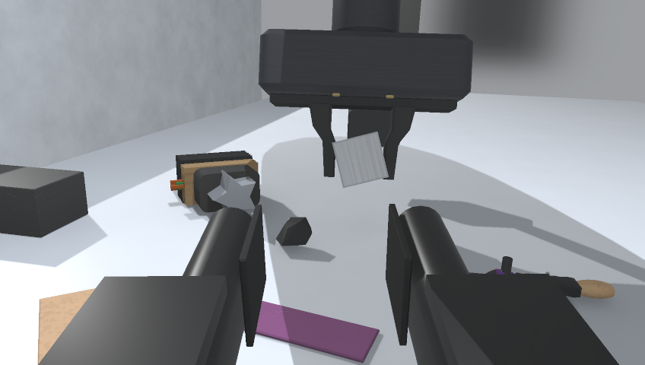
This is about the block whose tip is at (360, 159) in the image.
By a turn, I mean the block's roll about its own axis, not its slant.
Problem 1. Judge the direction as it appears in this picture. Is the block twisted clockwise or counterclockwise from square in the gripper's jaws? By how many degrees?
counterclockwise, 16°
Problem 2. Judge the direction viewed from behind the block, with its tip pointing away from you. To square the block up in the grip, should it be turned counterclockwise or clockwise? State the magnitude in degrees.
counterclockwise, 16°
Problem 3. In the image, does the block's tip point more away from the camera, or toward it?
toward
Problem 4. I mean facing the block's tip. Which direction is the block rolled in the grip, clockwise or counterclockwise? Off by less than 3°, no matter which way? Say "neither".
counterclockwise
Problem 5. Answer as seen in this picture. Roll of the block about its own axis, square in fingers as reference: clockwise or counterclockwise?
counterclockwise
